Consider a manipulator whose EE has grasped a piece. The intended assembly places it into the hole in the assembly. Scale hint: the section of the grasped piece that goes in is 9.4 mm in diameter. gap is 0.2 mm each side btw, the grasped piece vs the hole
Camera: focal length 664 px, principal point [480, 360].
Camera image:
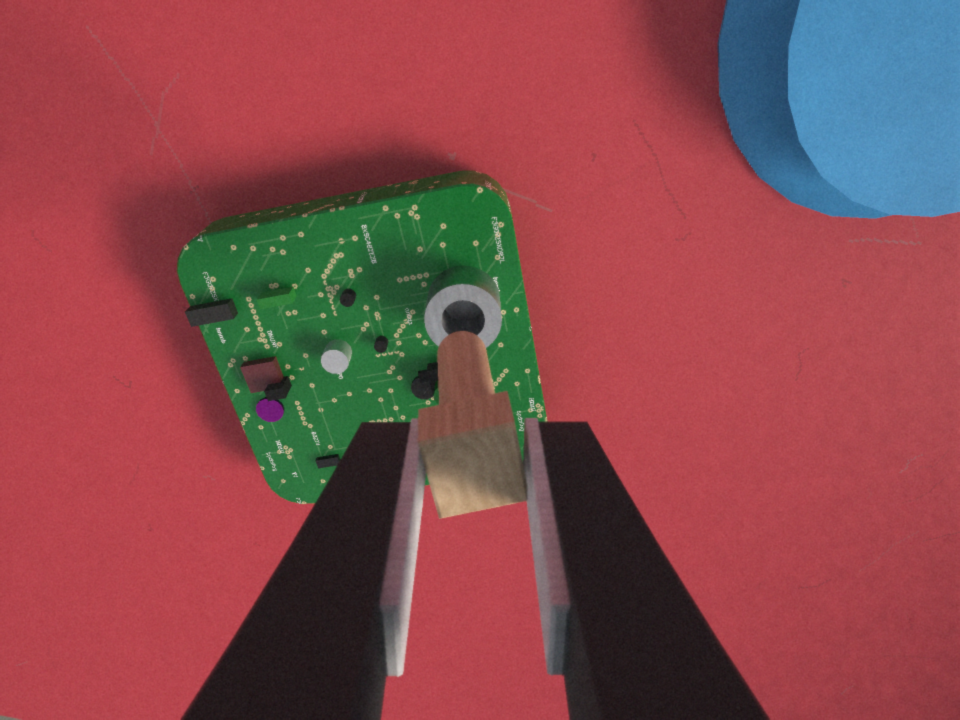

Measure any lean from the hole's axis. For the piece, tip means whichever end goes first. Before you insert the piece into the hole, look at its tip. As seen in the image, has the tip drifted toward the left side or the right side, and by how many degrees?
The left side, 4 degrees
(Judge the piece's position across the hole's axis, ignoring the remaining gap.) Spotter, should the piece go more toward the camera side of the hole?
No
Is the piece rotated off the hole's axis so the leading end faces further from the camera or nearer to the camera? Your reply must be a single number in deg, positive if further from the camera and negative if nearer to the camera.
3
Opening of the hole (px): [463, 320]
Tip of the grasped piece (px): [461, 353]
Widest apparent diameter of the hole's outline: 44 px
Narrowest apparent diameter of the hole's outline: 39 px
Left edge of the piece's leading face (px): [437, 353]
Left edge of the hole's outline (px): [441, 319]
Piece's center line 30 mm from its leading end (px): [471, 435]
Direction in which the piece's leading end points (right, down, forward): [-0.07, -0.42, 0.90]
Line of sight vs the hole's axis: 25°
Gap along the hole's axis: 22 mm
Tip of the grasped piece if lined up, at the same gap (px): [461, 367]
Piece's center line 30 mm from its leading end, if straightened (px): [458, 445]
